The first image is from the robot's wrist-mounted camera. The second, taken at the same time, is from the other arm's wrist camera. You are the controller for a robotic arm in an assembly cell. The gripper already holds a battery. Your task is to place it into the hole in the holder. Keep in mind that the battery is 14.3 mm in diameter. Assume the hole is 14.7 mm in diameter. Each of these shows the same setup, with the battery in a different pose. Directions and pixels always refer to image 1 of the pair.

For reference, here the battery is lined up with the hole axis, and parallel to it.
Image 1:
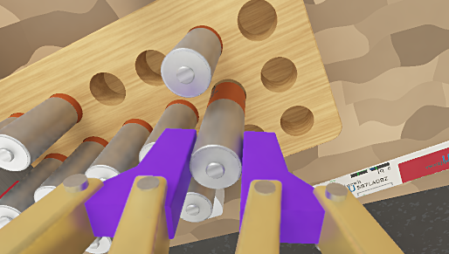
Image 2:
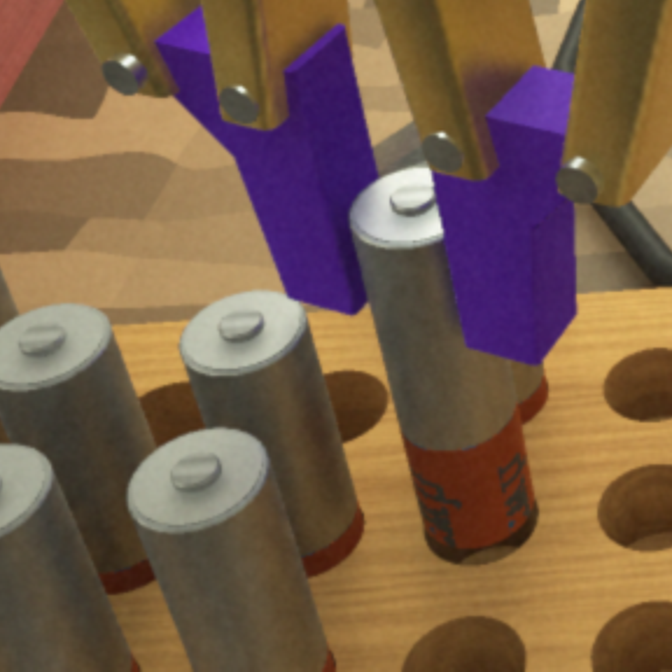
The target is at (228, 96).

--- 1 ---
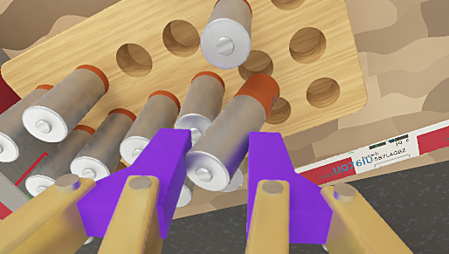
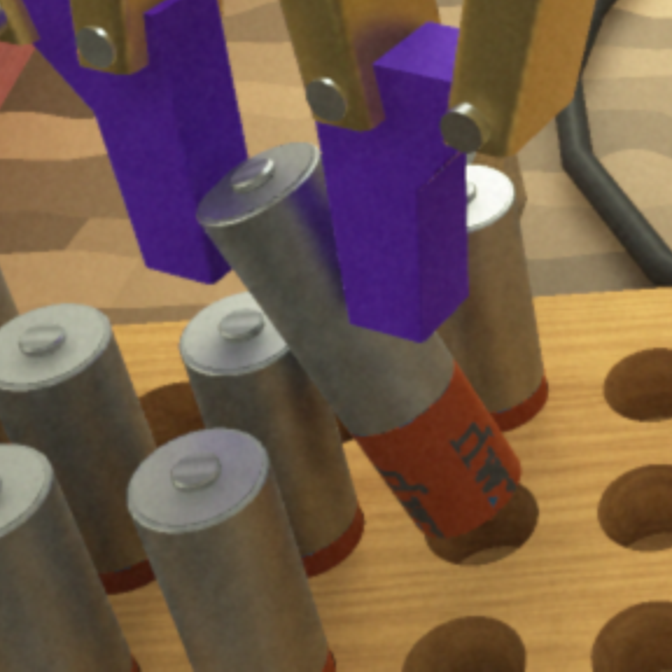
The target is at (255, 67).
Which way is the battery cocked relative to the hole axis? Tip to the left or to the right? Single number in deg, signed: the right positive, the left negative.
19.8
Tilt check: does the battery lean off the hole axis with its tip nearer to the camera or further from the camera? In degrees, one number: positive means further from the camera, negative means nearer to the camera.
-1.9
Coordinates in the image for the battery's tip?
(262, 89)

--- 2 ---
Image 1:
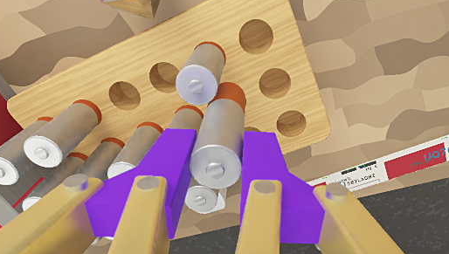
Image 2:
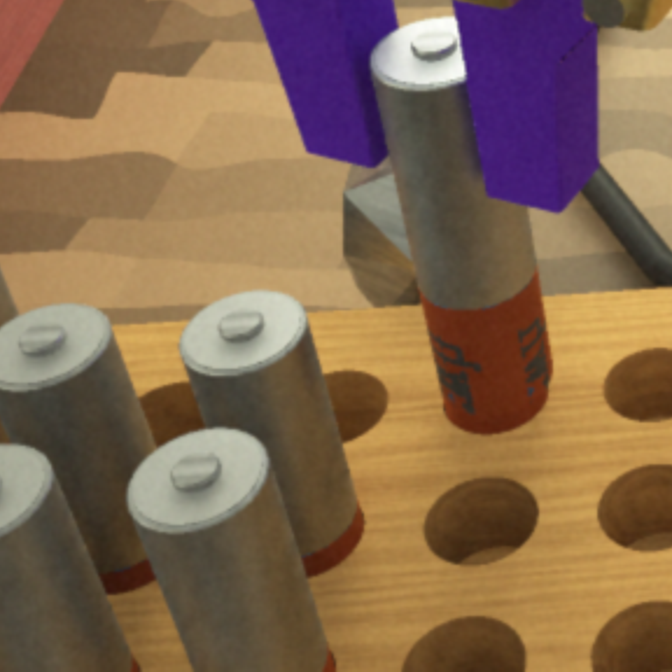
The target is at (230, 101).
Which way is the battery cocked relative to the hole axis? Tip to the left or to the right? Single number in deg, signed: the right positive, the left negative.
0.0
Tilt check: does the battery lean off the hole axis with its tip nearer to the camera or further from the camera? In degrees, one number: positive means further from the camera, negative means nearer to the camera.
0.0
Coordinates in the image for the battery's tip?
(228, 98)

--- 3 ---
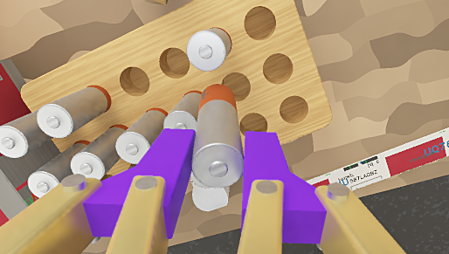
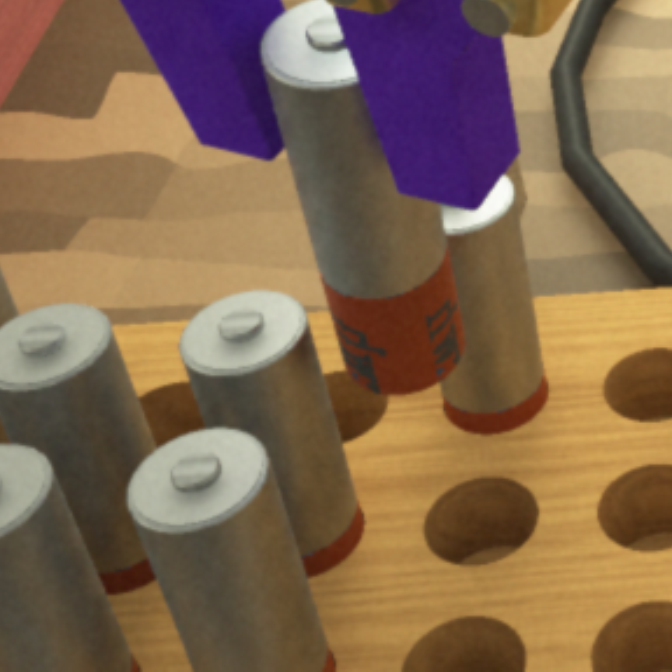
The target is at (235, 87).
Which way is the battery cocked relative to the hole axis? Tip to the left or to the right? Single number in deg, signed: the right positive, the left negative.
-5.5
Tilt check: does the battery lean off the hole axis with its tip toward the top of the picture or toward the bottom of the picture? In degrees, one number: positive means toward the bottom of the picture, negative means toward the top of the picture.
-6.5
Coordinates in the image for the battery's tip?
(217, 100)
